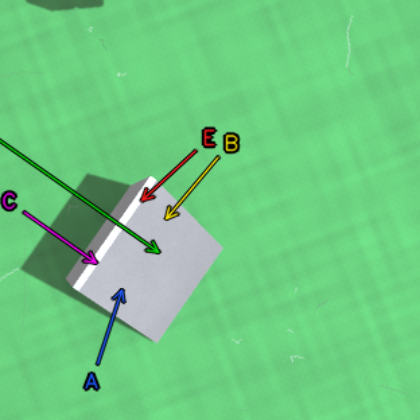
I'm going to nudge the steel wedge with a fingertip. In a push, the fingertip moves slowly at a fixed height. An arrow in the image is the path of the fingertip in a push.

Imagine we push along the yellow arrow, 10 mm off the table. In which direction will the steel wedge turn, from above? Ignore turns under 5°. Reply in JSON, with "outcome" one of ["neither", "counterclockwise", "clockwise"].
{"outcome": "neither"}
